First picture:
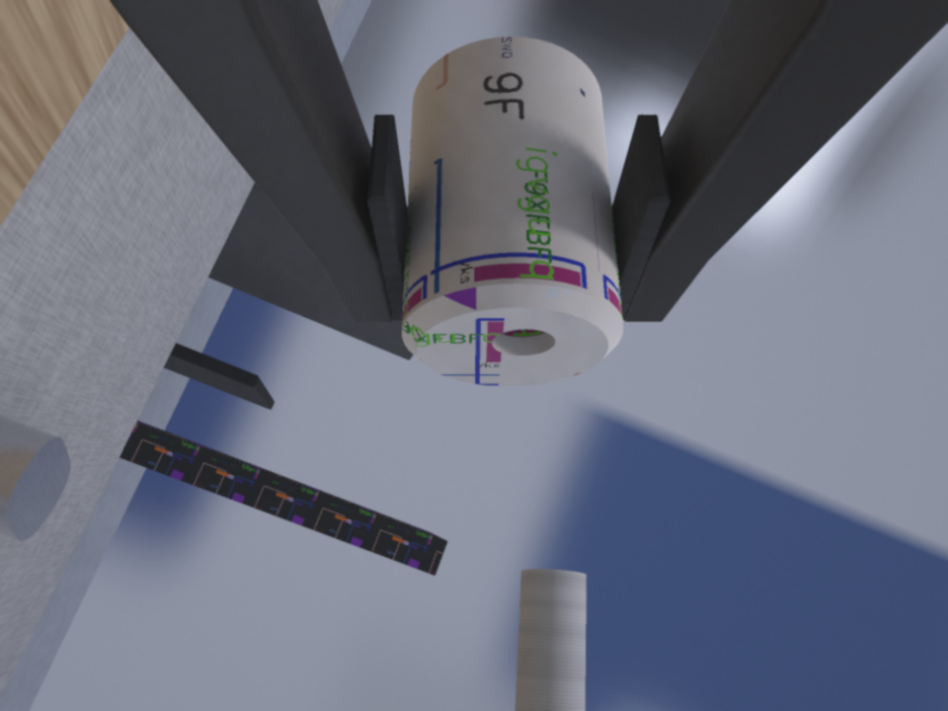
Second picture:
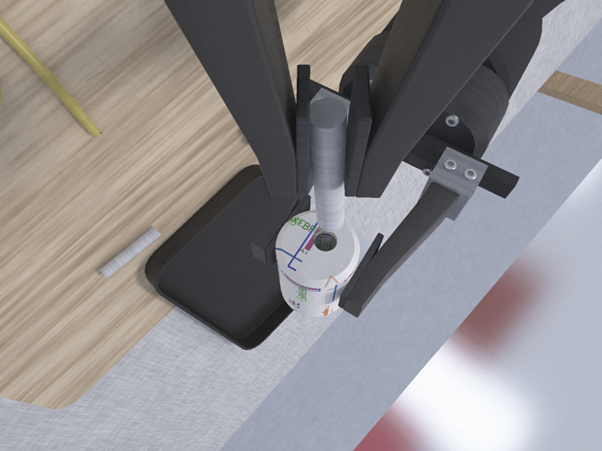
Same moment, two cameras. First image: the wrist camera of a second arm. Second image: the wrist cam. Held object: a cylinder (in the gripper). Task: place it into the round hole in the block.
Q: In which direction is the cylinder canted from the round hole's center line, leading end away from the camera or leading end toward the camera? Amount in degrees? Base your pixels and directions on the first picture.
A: 1.0 deg toward

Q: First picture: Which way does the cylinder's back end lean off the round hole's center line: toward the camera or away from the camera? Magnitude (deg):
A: 1.0 deg away

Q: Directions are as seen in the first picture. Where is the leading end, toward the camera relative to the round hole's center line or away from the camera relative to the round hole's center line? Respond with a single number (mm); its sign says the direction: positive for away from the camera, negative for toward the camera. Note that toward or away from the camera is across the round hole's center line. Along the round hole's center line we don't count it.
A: 5.1

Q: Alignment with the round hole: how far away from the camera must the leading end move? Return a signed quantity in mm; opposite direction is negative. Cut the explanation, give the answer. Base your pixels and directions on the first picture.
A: -5.1

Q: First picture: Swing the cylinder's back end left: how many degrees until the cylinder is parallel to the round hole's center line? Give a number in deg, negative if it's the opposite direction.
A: -4.1

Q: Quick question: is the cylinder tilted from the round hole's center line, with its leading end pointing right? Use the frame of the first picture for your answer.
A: Yes
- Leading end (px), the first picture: x=553, y=573
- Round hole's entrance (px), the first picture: x=523, y=342
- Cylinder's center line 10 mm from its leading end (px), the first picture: x=550, y=667
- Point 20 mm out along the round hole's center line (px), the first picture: x=528, y=503
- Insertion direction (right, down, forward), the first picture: [0.00, -0.91, 0.40]
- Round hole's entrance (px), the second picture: x=325, y=240
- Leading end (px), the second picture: x=330, y=219
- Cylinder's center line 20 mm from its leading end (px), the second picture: x=329, y=180
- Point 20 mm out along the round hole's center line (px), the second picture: x=328, y=213
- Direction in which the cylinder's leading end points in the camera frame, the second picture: [0.07, 0.45, 0.89]
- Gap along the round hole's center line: 27.1 mm
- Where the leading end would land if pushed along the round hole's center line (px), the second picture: x=325, y=256
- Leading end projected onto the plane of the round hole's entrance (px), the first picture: x=544, y=358

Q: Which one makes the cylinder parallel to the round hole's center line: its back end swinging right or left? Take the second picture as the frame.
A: Right

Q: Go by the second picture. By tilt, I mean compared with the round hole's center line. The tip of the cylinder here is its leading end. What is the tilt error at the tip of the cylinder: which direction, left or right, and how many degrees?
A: Right, 4.2°

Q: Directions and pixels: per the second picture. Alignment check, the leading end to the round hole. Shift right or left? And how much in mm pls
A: 0.7 mm left

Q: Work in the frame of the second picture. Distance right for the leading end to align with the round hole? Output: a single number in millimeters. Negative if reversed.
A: -0.7
